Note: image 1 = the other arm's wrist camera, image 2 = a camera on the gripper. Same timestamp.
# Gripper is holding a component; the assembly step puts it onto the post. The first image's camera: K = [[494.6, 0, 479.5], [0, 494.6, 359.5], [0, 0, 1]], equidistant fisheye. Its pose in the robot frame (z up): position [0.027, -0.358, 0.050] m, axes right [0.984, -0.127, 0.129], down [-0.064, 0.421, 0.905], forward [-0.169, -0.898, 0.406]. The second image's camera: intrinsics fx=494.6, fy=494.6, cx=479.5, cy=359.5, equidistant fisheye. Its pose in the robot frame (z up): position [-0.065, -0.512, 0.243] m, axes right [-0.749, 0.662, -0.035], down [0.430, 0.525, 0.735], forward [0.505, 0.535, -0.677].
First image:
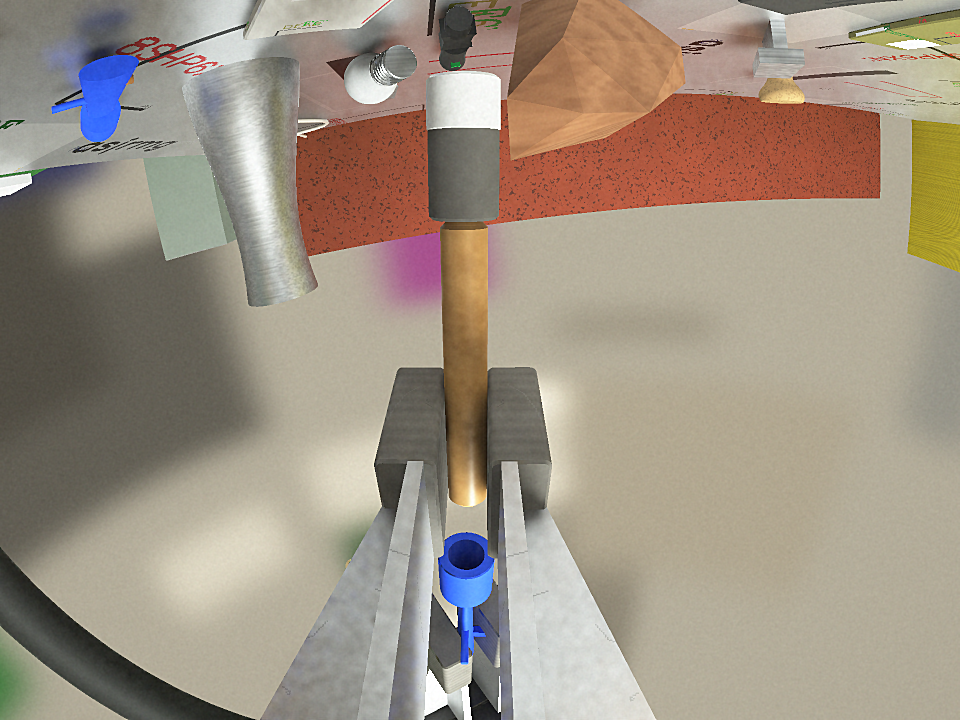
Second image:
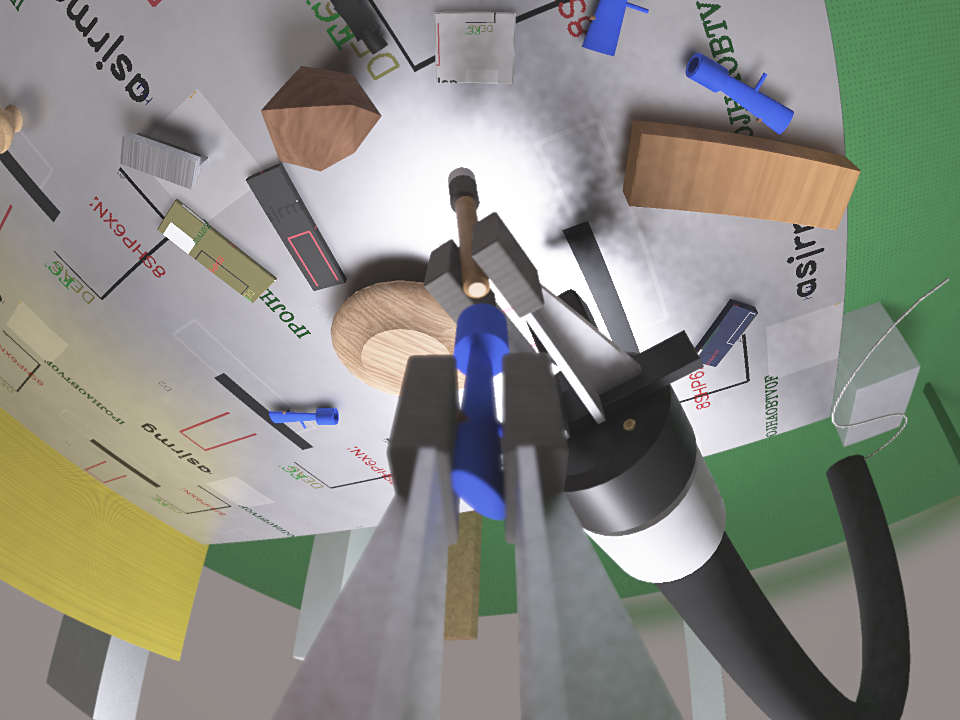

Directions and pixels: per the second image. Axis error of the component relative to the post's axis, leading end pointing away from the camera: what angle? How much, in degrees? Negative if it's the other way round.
11.9
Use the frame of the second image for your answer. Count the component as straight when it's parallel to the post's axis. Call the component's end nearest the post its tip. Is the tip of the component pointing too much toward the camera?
No
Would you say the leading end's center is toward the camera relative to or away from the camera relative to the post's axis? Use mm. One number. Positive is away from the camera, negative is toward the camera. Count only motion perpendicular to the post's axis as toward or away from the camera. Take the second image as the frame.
-2
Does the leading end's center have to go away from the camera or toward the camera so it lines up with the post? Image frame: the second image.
away
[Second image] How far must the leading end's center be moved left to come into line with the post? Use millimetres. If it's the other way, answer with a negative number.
0
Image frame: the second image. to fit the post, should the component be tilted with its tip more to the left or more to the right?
left
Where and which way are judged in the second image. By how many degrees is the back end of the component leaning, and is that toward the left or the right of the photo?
4.3°, toward the left.
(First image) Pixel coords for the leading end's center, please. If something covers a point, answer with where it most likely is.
(466, 554)
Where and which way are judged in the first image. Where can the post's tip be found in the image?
(467, 499)
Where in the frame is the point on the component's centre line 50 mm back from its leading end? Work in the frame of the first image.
(465, 632)
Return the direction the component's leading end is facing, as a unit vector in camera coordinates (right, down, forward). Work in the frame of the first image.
[0.03, -0.82, -0.57]
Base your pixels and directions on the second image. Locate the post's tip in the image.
(477, 289)
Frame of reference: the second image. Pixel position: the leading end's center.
(481, 325)
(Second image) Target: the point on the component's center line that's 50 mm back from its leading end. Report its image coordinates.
(480, 448)
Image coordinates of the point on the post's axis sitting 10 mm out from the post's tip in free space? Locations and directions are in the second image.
(480, 309)
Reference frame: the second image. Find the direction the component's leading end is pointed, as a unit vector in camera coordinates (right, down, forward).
[0.01, -0.55, 0.84]
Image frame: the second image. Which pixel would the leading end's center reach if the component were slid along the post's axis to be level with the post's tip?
(476, 285)
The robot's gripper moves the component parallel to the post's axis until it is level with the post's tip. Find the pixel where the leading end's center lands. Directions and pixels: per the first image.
(464, 495)
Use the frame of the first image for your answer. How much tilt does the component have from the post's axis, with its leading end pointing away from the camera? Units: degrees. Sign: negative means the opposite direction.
-12.5
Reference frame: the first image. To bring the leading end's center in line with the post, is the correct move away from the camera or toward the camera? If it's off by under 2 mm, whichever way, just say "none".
none
